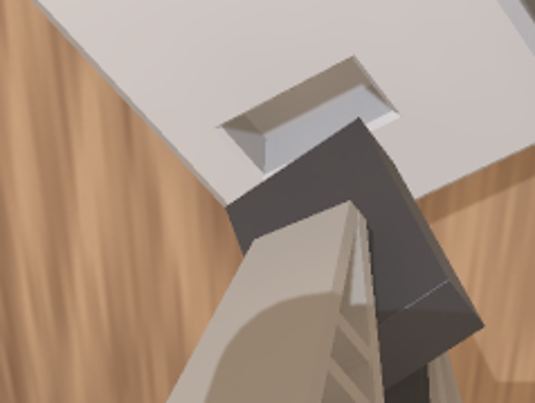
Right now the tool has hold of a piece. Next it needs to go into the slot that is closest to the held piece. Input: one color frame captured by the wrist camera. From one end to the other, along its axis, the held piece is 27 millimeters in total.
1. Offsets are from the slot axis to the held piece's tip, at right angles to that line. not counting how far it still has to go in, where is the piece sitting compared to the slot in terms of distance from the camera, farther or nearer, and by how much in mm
nearer, 1 mm

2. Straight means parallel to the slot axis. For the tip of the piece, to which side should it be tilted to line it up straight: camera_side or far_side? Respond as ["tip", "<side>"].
["tip", "camera_side"]

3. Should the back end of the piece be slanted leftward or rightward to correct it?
It should be slanted leftward.

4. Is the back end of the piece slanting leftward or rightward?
It slants rightward.

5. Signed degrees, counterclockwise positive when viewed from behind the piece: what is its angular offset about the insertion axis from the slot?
-3

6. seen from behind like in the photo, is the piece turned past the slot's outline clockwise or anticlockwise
clockwise
